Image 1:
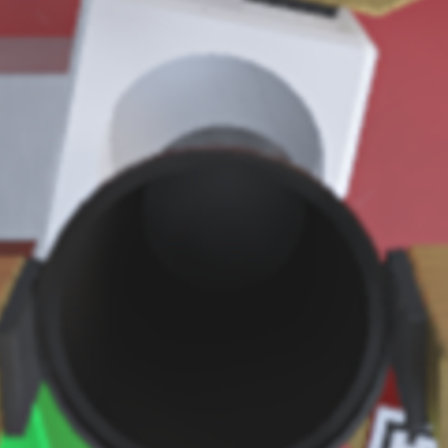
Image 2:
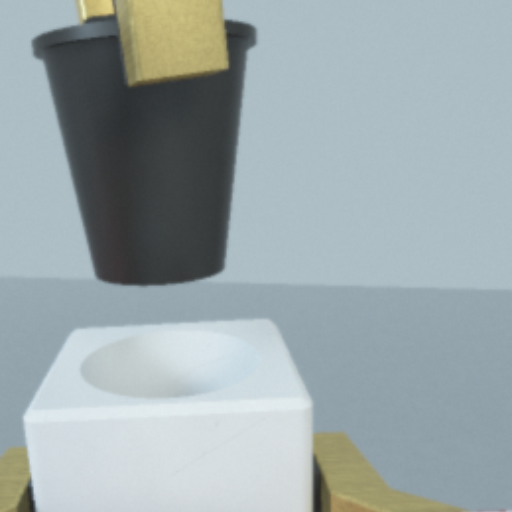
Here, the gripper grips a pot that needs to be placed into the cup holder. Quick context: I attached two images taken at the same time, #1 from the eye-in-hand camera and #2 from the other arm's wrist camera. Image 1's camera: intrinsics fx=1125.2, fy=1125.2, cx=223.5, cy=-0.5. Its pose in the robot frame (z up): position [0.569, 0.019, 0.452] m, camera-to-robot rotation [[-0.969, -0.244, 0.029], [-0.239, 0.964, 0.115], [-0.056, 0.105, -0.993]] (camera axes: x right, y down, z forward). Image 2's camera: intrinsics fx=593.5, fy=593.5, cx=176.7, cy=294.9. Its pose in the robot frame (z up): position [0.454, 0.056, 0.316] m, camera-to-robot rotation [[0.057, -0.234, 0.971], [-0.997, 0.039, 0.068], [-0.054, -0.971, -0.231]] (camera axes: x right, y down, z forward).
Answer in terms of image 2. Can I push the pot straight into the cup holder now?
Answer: Yes. It's lined up and straight, so push it straight in.
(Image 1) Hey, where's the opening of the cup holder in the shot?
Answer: (210, 166)
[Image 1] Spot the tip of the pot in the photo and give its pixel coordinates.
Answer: (223, 210)
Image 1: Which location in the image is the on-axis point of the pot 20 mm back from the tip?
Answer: (219, 258)
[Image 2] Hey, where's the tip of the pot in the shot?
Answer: (160, 269)
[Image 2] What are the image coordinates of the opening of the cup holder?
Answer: (170, 359)
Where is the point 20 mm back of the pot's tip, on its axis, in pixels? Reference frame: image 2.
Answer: (153, 163)
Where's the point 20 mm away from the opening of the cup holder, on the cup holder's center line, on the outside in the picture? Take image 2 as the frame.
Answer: (163, 265)
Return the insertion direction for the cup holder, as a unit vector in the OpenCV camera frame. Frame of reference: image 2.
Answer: [0.06, 0.96, 0.26]
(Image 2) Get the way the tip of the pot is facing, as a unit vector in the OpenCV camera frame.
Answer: [0.06, 0.96, 0.26]
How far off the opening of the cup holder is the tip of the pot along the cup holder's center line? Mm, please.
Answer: 20 mm
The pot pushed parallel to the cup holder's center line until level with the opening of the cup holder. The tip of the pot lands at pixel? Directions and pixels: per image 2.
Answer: (166, 364)
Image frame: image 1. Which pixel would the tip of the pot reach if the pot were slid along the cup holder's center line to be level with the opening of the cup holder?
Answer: (226, 173)
